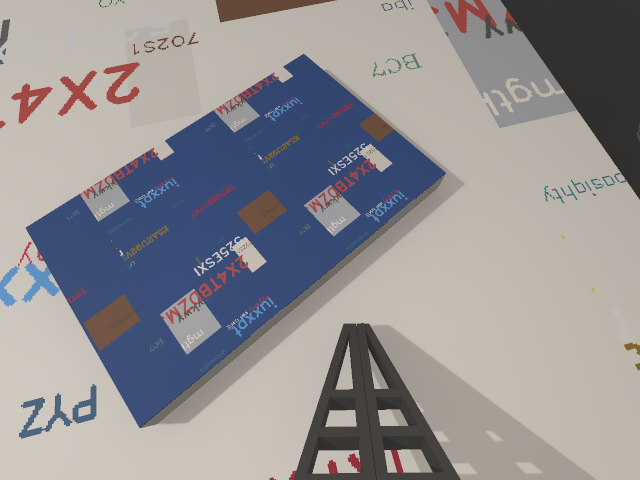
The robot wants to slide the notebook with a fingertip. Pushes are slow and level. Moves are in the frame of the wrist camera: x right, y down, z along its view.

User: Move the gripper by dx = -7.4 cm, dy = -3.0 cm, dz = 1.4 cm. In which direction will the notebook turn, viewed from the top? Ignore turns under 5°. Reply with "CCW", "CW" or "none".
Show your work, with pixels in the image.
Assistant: The push goes from [355, 328] to [162, 243].
In the image, it goes mostly left.
The center of mass is at [243, 206].
The push's line passes below the center of mass.
Pushing left, below the center of mass, turns it clockwise.
Answer: CW
